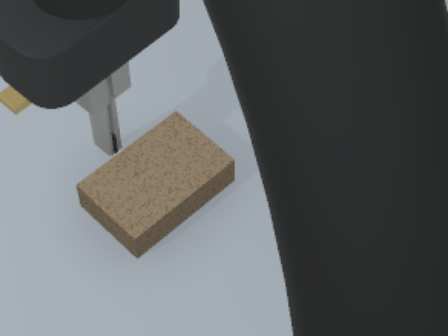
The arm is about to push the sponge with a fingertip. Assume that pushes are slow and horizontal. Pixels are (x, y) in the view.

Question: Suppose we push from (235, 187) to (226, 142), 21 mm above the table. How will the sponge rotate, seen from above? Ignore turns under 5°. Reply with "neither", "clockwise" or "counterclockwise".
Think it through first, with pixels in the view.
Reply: In the view, it goes mostly up.
The center of mass is at (157, 182). Projected to the push's height, it's at (156, 176).
The push's line passes right of the center of mass.
Pushing up, right of the center of mass, turns it counterclockwise.
Answer: counterclockwise
